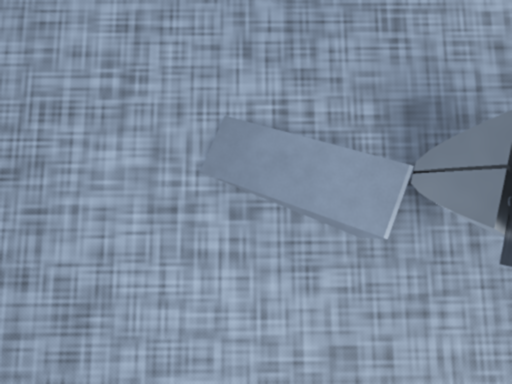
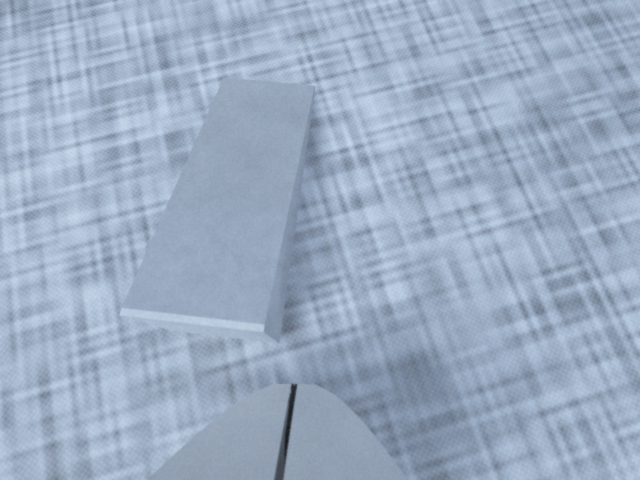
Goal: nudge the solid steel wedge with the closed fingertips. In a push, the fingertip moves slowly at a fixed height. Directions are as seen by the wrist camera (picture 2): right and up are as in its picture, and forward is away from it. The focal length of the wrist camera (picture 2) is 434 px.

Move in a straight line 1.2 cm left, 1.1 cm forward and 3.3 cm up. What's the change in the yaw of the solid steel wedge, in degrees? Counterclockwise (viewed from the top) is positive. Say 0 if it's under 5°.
0

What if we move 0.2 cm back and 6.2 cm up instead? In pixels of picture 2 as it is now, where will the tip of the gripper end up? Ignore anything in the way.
(294, 217)

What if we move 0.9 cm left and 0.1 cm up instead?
(268, 401)
